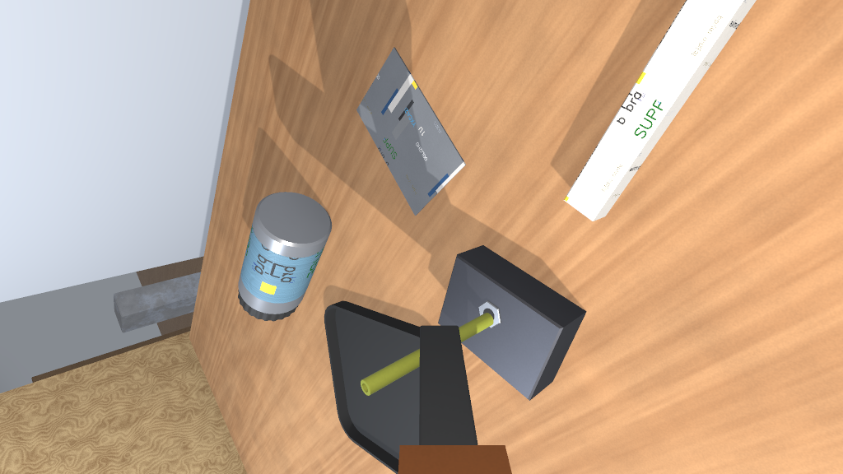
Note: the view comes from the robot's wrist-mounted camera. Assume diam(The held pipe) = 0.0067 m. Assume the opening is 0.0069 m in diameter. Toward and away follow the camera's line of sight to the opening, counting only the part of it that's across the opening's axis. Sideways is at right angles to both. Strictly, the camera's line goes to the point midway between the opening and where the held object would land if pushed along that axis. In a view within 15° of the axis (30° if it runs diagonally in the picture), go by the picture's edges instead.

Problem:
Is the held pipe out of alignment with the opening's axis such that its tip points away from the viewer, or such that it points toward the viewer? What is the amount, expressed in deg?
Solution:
toward, 4°

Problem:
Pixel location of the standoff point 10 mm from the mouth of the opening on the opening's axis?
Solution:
[476, 321]

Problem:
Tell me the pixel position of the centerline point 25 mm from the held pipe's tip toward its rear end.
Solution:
[453, 338]

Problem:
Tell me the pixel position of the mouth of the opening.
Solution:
[488, 314]

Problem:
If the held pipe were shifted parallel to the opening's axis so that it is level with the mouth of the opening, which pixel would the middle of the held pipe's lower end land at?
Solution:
[488, 318]

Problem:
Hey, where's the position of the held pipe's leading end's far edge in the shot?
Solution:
[484, 321]

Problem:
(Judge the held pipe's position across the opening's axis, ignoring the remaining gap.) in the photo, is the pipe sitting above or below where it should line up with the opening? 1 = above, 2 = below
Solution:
2

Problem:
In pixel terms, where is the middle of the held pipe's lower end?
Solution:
[488, 319]

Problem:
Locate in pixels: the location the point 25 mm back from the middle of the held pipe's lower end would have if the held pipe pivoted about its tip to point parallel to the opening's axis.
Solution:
[454, 337]

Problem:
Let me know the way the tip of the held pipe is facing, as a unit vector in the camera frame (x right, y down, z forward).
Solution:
[0.75, -0.25, 0.62]

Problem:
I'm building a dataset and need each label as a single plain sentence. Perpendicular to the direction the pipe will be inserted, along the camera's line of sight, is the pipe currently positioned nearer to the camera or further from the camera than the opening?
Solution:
It is positioned further from the camera.

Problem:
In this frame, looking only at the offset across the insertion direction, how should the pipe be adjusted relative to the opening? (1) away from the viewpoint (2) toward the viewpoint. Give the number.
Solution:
2
